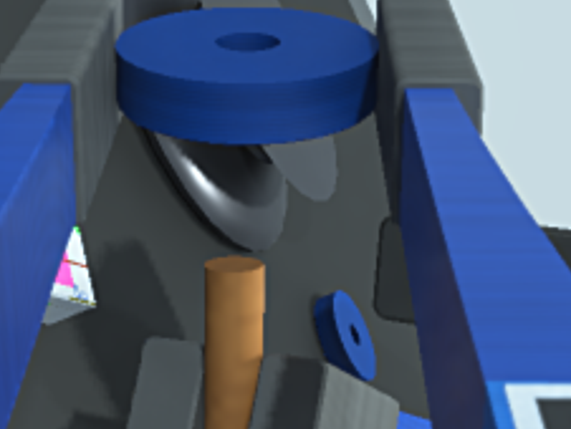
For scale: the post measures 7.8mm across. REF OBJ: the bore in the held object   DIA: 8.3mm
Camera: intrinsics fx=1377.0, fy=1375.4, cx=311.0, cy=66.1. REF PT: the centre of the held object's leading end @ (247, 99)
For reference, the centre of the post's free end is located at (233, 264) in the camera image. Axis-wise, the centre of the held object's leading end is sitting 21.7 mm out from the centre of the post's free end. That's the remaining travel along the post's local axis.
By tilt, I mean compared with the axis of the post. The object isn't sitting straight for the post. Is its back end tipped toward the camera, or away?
Toward

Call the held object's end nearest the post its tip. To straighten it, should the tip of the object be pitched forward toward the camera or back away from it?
The tip should be pitched forward toward the camera.

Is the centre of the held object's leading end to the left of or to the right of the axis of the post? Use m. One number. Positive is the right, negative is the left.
0.0017

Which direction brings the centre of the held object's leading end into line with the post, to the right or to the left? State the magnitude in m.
left, 0.0017 m
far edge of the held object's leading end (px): (247, 60)
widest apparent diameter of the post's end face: 59 px
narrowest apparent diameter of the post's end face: 16 px
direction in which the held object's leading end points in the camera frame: [-0.01, 0.95, 0.31]
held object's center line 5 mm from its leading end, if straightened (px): (247, 60)
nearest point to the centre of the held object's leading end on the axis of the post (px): (234, 100)
